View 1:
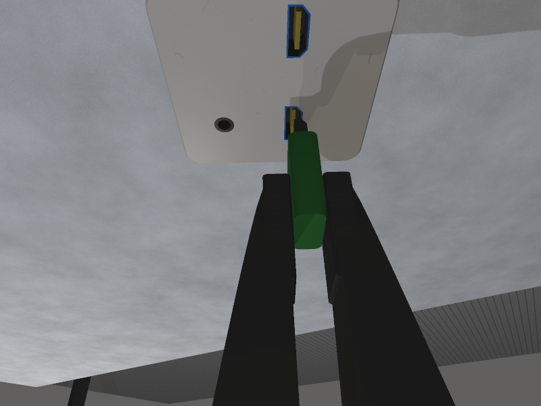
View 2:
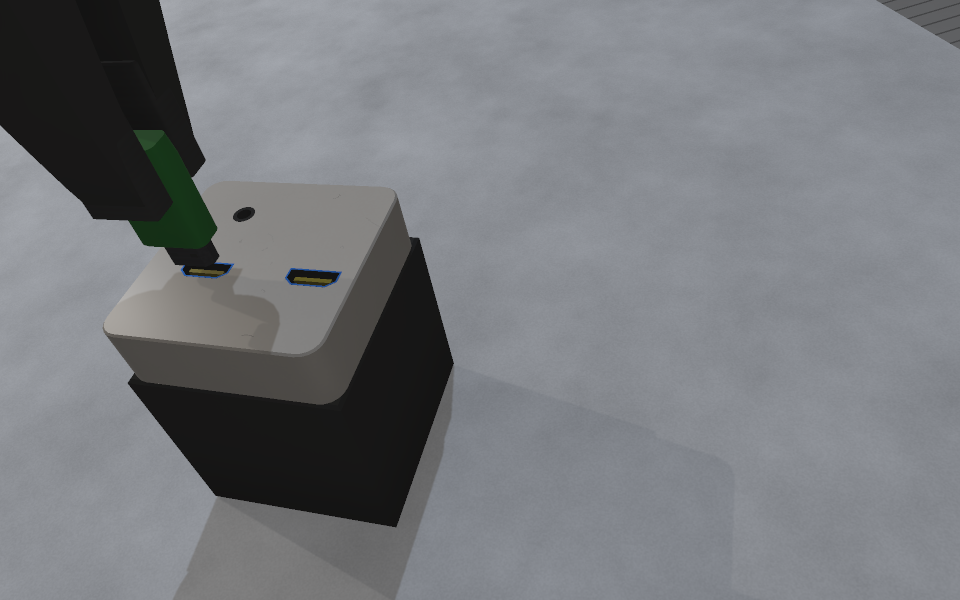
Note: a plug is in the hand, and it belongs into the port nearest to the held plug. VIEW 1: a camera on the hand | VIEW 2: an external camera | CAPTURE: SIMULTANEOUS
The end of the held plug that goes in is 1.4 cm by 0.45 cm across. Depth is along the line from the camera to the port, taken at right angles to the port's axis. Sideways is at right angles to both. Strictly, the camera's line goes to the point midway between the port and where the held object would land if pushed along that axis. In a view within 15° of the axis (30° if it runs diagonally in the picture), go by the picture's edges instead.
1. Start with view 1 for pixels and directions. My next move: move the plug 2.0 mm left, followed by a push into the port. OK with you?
Yes. It's already straight, so go ahead.
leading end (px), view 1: (299, 133)
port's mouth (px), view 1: (293, 123)
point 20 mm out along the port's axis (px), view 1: (296, 166)
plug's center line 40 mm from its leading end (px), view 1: (308, 232)
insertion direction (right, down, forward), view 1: [-0.02, -0.81, 0.58]
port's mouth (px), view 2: (205, 269)
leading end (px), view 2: (194, 261)
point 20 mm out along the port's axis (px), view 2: (174, 215)
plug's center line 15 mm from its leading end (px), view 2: (171, 219)
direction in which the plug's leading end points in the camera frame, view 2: [0.15, 0.69, 0.71]
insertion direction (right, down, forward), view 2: [0.15, 0.69, 0.71]
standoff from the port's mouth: 5.3 mm
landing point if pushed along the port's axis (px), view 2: (202, 274)
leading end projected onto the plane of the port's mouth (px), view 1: (298, 123)
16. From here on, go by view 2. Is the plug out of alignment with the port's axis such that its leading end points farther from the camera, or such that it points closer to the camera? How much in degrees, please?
0°
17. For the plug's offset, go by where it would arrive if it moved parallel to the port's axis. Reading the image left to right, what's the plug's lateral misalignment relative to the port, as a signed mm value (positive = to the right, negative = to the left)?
-1.4 mm
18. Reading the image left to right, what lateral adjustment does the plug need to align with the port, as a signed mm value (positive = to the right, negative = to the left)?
+1.4 mm
